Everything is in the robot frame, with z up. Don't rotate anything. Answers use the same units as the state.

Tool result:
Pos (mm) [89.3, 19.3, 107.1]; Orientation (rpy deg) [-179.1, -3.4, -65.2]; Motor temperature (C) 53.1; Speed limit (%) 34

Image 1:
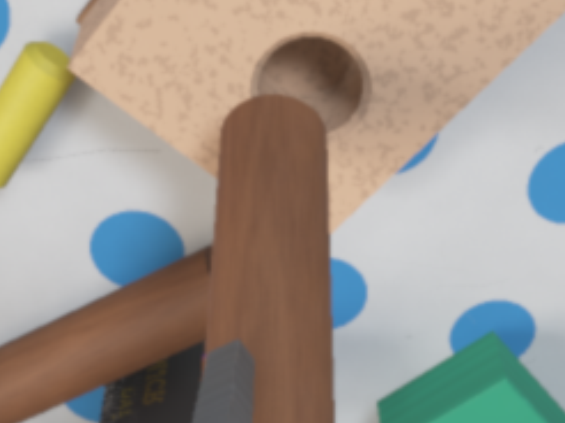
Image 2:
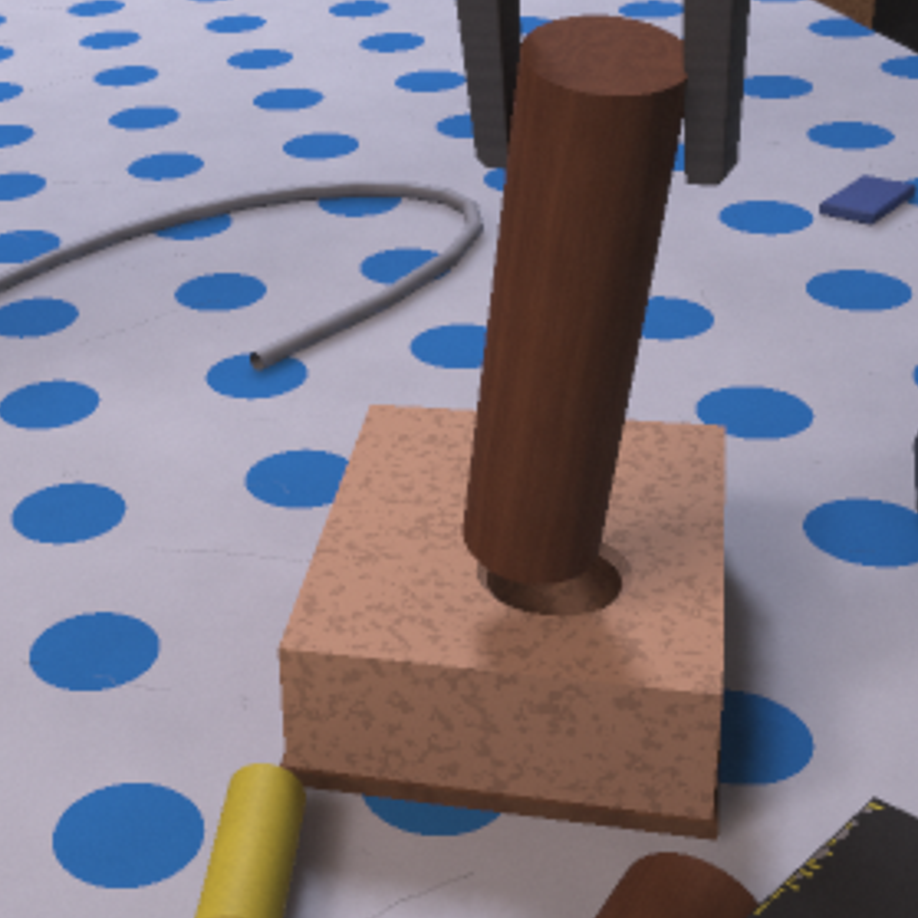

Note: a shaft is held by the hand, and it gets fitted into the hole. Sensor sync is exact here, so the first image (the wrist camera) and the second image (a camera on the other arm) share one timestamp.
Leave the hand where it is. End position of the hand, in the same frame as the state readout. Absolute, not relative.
[89.3, 19.3, 107.1]

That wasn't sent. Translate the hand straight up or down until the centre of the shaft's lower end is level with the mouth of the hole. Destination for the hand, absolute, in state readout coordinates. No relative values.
[89.3, 19.3, 94.8]
